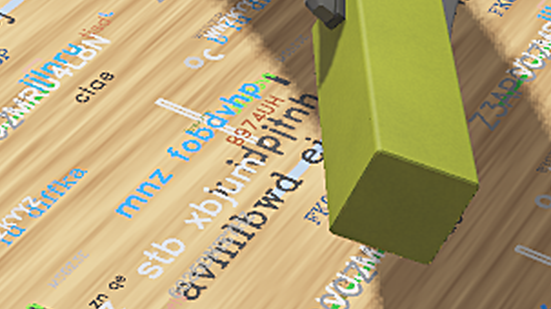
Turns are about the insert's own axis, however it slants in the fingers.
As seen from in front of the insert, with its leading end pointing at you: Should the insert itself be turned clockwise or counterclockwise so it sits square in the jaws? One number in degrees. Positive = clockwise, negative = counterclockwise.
+19
